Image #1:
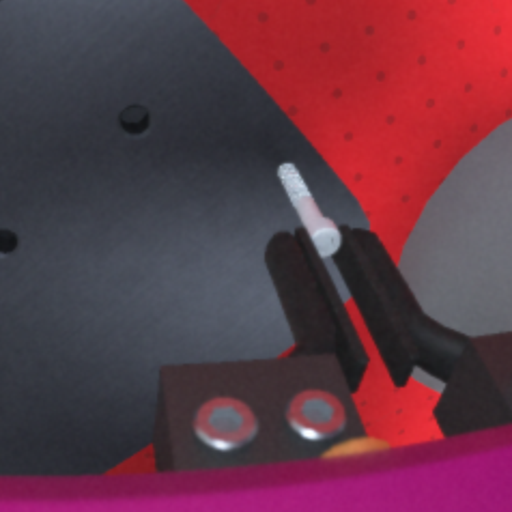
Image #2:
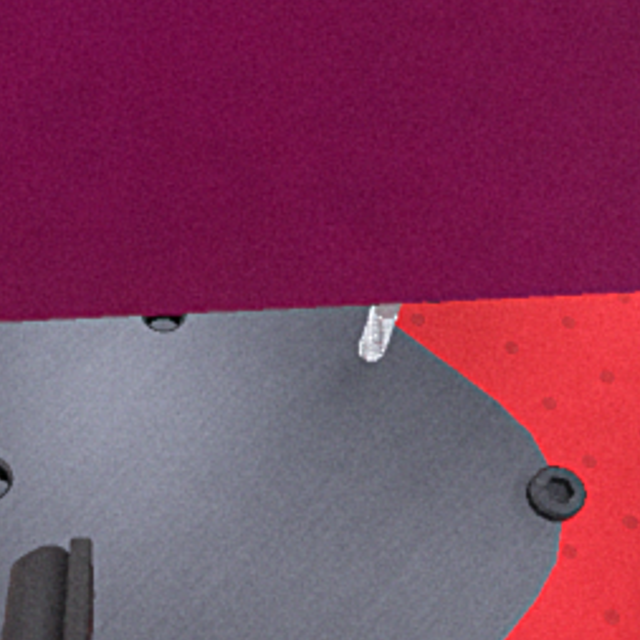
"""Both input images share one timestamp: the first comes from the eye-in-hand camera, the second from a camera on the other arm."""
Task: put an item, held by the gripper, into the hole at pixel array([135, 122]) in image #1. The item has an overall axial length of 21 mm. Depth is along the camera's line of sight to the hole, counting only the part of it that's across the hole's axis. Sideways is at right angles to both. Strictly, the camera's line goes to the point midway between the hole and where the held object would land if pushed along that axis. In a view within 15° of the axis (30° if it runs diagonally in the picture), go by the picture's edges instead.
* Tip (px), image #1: (286, 171)
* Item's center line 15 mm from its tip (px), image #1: (313, 220)
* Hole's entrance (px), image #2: (163, 312)
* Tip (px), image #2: (371, 350)
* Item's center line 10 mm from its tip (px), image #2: (385, 310)
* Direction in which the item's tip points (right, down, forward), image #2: [0.02, 0.35, 0.93]
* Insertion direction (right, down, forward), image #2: [-0.01, 0.40, 0.92]
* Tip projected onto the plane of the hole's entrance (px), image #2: (368, 358)
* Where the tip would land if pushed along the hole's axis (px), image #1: (283, 166)

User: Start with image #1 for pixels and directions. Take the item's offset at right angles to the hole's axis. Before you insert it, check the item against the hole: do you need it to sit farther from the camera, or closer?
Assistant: Closer

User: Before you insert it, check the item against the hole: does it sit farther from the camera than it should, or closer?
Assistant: Farther

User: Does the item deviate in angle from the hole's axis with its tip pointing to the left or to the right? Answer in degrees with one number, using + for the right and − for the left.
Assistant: 3

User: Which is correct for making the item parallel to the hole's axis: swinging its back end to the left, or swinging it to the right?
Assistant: Right

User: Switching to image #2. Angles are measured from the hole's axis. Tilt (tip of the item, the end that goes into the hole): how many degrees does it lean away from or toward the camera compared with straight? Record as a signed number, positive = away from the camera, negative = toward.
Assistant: 3°

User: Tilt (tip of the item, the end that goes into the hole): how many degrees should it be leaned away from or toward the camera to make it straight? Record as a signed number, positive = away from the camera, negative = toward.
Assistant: -3°

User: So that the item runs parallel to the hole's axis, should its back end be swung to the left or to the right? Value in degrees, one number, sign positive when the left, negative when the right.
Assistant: -1
